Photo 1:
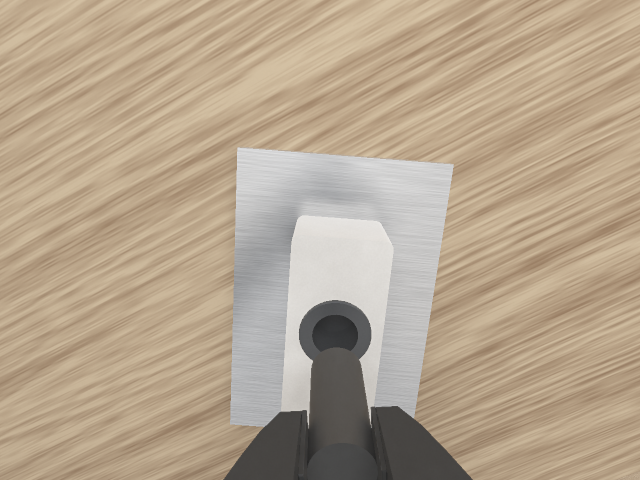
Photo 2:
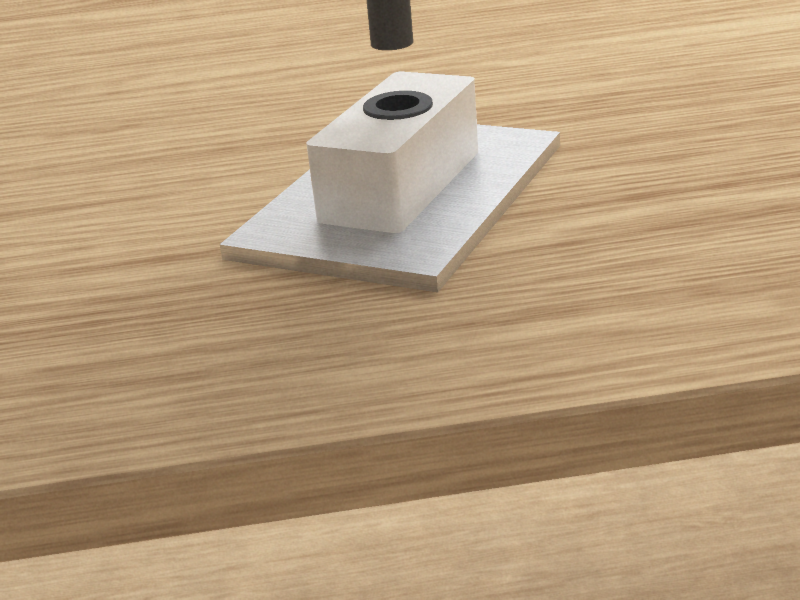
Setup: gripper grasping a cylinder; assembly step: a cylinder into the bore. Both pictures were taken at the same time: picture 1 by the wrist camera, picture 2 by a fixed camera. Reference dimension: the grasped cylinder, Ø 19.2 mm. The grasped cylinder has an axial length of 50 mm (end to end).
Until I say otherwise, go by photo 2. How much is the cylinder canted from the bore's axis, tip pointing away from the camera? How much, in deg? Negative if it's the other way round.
+0.1
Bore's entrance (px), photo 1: (335, 335)
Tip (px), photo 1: (336, 370)
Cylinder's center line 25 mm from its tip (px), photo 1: (338, 412)
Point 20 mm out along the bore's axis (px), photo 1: (336, 359)
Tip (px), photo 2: (392, 43)
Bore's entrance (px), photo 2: (397, 102)
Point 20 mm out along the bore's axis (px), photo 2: (393, 60)
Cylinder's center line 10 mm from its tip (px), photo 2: (390, 21)
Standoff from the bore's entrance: 27.9 mm
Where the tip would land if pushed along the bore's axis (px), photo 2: (397, 102)
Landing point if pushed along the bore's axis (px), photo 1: (334, 335)
